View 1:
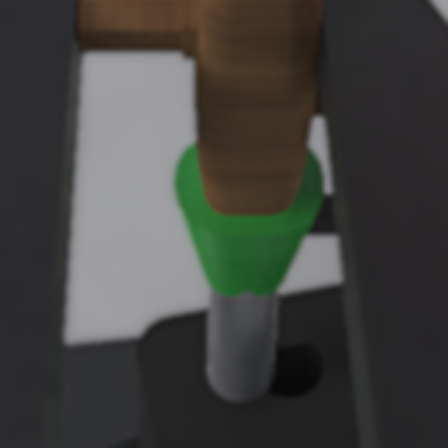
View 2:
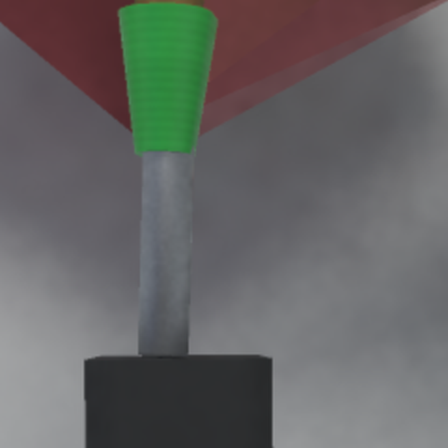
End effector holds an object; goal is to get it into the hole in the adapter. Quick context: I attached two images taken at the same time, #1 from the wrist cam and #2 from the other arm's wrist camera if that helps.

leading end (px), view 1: (240, 372)
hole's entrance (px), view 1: (288, 365)
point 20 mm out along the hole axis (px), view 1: (301, 207)
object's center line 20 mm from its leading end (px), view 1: (247, 225)
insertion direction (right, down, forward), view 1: [-0.01, 0.69, 0.73]
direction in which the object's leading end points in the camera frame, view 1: [0.00, 0.66, 0.75]
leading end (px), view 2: (159, 355)
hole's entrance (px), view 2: (160, 357)
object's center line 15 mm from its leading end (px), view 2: (164, 155)
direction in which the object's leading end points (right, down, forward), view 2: [-0.03, 1.00, 0.06]
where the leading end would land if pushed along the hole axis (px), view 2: (159, 358)
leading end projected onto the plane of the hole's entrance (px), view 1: (240, 374)
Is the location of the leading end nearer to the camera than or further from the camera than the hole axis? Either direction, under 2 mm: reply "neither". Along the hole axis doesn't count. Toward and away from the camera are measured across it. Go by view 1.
neither
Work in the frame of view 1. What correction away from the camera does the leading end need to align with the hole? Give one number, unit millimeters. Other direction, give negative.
1
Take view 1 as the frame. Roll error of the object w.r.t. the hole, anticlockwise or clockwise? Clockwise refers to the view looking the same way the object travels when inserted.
clockwise
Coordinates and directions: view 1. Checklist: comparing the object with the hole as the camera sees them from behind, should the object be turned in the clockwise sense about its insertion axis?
No
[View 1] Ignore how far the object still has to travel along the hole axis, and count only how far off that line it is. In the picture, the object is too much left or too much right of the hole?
Too much left
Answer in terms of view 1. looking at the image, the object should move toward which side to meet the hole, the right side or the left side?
the right side
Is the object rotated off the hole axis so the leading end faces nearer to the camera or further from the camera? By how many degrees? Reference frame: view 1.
further, 2°
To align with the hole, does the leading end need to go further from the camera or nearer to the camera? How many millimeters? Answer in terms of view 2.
further, 3 mm
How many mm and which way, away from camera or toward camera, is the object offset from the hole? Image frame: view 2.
3 mm toward the camera.
